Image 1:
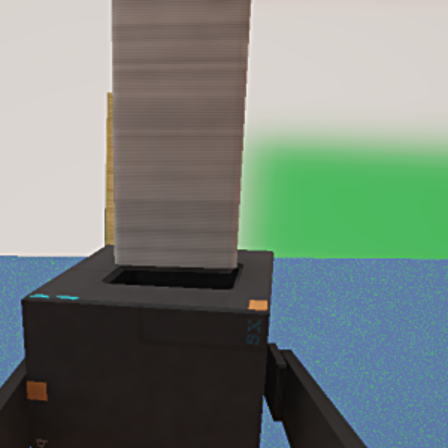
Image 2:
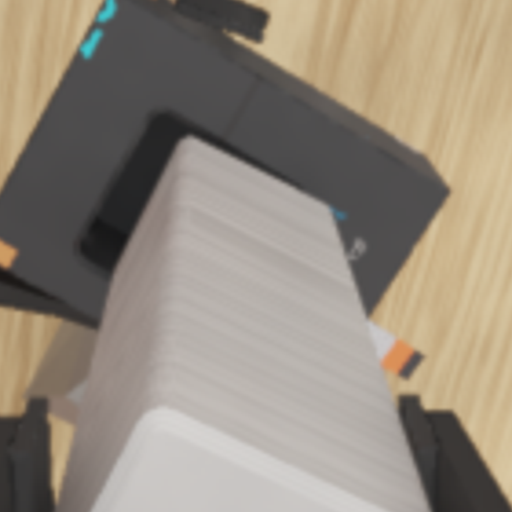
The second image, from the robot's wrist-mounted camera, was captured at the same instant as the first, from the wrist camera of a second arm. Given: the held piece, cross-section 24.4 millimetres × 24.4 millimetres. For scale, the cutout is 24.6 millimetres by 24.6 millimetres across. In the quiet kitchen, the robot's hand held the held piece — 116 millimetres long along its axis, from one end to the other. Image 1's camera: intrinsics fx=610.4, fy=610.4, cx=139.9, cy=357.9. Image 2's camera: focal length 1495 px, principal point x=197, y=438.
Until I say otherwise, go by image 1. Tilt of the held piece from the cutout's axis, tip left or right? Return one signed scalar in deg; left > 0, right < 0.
0
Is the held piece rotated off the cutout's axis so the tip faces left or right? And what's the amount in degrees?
0°
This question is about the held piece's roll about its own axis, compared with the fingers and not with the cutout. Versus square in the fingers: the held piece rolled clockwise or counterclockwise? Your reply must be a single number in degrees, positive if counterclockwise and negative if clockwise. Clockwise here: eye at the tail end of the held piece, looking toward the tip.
-28
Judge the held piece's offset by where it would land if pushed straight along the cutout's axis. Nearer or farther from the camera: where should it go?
nearer
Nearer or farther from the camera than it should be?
farther
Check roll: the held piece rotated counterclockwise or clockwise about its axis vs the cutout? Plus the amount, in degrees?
4° counterclockwise
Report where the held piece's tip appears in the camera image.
x=179, y=260
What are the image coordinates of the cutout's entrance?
x=176, y=272
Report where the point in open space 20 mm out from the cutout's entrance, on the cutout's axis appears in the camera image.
x=178, y=172
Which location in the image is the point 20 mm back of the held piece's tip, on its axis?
x=181, y=163
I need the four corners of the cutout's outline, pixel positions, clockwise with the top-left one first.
x=103, y=282, x=132, y=258, x=239, y=263, x=231, y=289
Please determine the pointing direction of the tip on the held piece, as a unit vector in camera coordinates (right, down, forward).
[0.00, 0.94, 0.35]
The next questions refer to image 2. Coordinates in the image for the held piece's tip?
x=221, y=244
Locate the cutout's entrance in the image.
x=188, y=225
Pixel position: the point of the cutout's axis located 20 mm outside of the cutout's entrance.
x=186, y=259
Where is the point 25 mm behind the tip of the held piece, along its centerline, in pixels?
x=222, y=289
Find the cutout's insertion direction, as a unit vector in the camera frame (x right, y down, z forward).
[0.01, -0.36, 0.93]
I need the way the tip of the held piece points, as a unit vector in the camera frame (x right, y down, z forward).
[0.01, -0.36, 0.93]
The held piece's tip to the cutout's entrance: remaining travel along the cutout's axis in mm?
1.4 mm
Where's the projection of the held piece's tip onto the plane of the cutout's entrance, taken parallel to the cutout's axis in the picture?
x=221, y=242
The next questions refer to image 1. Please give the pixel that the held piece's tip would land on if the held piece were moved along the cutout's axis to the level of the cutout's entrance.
x=179, y=267
